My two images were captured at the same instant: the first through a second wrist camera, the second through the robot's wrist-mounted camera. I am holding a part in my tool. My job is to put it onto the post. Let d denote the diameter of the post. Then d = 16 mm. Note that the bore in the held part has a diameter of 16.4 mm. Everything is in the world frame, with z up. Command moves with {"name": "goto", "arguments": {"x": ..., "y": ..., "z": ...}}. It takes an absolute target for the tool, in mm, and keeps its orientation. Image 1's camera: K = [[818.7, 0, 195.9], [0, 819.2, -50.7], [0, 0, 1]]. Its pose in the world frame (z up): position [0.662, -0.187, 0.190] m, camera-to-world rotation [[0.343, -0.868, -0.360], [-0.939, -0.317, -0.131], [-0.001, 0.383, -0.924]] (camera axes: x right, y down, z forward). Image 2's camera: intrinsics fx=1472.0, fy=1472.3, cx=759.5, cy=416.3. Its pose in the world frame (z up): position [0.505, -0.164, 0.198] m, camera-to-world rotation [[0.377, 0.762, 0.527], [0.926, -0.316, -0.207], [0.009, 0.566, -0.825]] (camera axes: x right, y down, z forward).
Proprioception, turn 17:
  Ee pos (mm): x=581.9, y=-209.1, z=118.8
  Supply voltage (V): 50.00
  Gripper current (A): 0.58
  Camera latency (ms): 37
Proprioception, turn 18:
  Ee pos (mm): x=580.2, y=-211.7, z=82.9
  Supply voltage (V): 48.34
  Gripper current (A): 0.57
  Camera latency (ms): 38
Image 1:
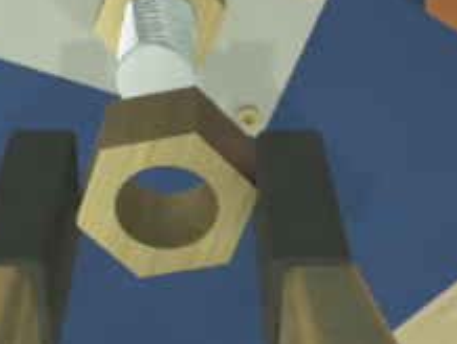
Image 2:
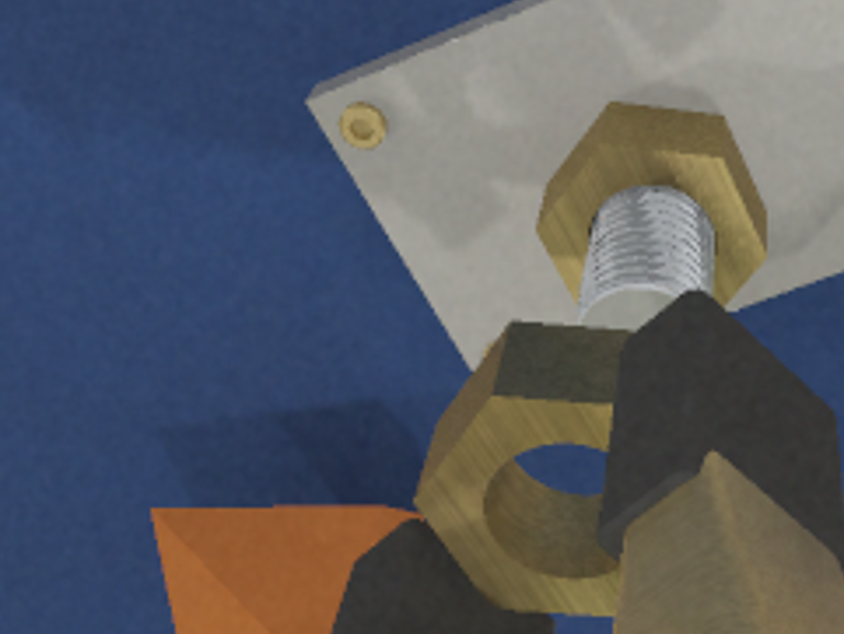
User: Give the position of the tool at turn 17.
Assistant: x=581.9, y=-209.1, z=118.8

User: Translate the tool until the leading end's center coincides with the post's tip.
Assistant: {"name": "goto", "arguments": {"x": 582.5, "y": -207.3, "z": 64.9}}
